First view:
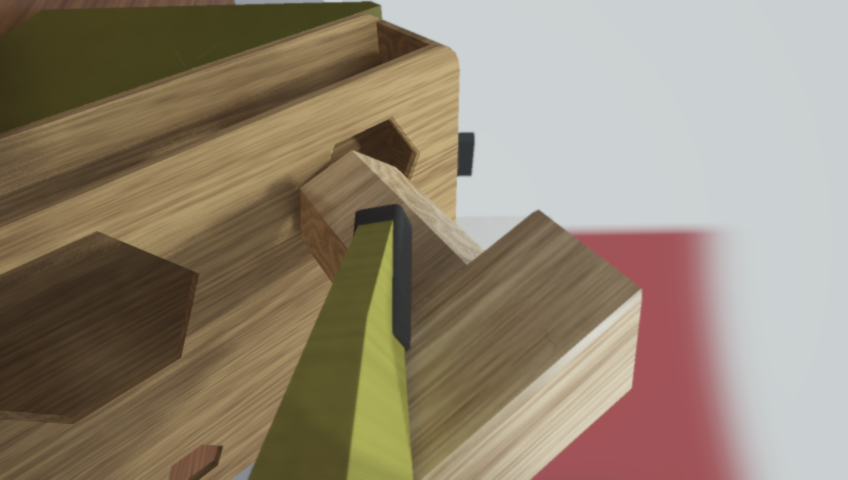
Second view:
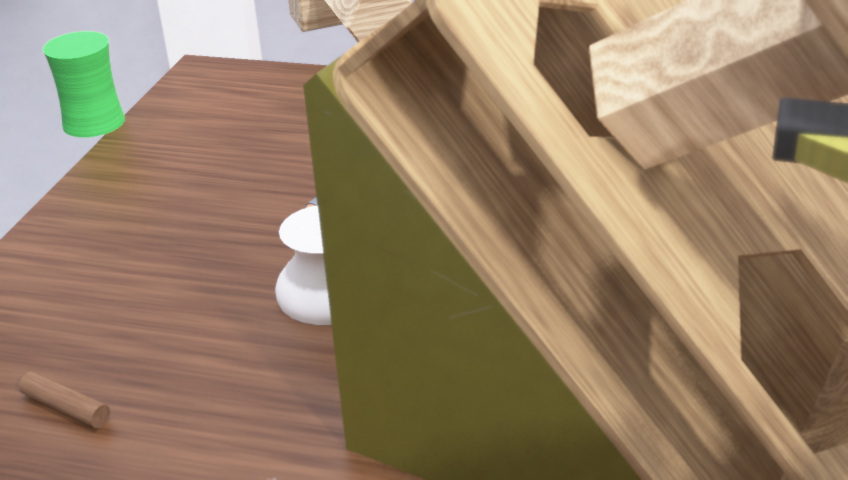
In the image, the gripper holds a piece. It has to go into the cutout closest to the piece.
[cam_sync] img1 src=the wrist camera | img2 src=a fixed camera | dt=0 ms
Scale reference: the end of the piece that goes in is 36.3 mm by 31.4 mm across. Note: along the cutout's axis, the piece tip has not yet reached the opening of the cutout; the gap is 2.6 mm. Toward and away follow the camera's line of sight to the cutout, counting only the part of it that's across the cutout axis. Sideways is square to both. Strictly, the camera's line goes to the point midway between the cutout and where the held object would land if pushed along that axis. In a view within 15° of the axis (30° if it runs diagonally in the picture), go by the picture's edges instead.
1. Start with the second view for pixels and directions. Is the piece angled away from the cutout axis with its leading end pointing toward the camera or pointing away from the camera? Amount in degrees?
toward, 1 degree

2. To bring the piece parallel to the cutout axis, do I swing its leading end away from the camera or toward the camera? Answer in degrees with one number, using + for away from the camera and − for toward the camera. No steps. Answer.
+1

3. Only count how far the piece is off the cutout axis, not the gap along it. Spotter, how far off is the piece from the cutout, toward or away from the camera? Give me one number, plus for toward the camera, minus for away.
-1.7 mm

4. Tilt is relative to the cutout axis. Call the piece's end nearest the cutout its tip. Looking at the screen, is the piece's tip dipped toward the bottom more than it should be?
No

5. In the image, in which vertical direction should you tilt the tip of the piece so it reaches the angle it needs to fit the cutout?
Down

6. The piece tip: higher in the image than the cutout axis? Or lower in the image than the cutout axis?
lower

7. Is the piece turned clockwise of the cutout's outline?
No.

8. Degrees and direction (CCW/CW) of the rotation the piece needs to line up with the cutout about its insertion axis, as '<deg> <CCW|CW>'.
19 CW
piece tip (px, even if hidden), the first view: (347, 200)
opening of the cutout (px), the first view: (370, 180)
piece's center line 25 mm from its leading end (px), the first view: (388, 248)
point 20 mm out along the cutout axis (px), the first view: (412, 209)
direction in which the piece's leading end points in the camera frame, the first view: [-0.55, -0.57, 0.61]
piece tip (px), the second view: (631, 99)
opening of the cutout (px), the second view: (594, 68)
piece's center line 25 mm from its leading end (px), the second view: (721, 62)
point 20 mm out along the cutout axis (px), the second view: (656, 25)
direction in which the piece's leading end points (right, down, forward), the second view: [-0.69, 0.26, 0.67]
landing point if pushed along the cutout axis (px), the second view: (623, 104)
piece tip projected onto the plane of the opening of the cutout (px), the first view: (342, 196)

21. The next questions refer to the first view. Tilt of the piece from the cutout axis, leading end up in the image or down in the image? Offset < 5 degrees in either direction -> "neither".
up

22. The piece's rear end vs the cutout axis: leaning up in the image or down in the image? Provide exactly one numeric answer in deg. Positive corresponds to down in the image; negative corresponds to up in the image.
+7
